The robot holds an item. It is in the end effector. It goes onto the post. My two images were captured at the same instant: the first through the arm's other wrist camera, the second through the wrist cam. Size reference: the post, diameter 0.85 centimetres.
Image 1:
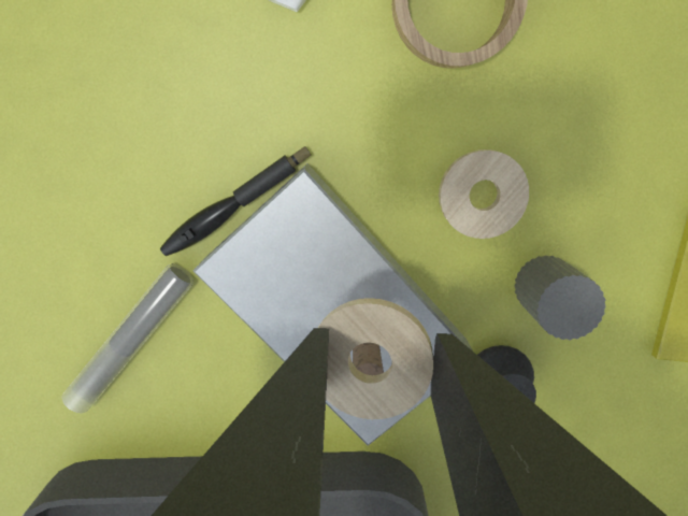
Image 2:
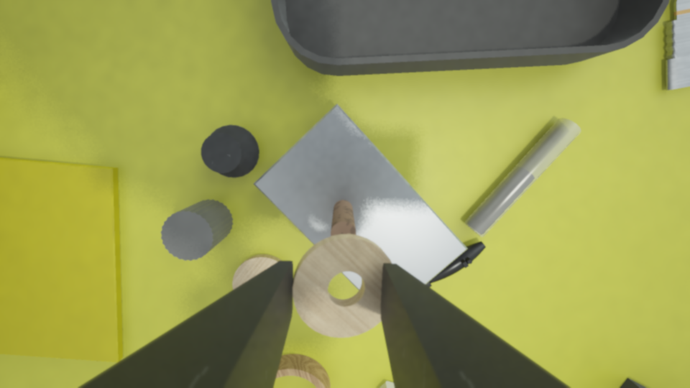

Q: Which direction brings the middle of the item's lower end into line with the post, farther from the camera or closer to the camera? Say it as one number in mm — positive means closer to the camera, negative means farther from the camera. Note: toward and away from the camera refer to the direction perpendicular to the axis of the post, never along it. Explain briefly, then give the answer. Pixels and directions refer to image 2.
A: Image 2: leading end at (344, 282), post at (343, 234)
Image 1: leading end at (371, 355), post at (368, 377)
Let g be the gap along the axis, d the offset away from image 2's camera, and s the offset to the right in image 2
s ≈ -0.1 mm
In image 2 it looks 14.4 mm out along the axis: 0.29 g + 0.96 d = 14.4
In image 1 it looks -5.2 mm out along the axis: 0.44 g - 0.89 d - 0.09 s = -5.2
Solving: g = 11.5 mm, d = 11.5 mm
Final answer: 11.5

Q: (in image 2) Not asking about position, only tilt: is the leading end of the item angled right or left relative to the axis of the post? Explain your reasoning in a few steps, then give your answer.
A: Leading end at (344, 282)
10 mm back along its center line: (349, 298)
If it were straight, that would be at (344, 298)
The difference has a component of 5.5 px right
At about 3.7 px/mm, that's 5.5 / 3.7 = 1.5 mm
Its tail end leans asin(1.5 / 10) = 9° that way, so its leading end points left
Final answer: left
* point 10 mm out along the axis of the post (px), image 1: (370, 394)
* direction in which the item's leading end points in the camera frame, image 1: [0.15, -0.25, 0.96]
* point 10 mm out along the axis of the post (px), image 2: (343, 243)
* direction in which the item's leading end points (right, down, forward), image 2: [-0.16, -0.17, 0.97]
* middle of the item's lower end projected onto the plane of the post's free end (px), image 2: (343, 267)
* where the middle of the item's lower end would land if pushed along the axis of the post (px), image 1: (369, 337)
